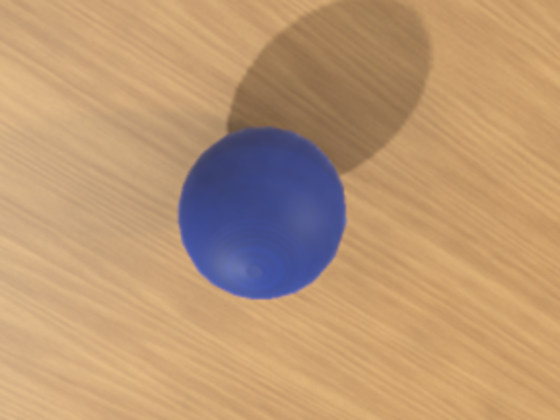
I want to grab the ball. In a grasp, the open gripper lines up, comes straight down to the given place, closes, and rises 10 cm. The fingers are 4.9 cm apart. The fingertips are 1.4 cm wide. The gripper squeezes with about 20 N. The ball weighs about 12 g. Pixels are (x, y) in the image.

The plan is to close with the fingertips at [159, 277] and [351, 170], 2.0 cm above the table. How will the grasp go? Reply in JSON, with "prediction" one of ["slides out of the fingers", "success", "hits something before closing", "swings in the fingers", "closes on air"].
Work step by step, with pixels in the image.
Way in: clear.
The fingers overlap it by 1.4 cm from their tips.
Width at the pads: 3.2 cm
Once gripped, the pads press on it about 10° from head-on.
Weight: about 12 g
Center of mass: [262, 211], 0.0 cm horizontally from the middle of where it's gripped
The pads can hold that.
Answer: {"prediction": "success"}
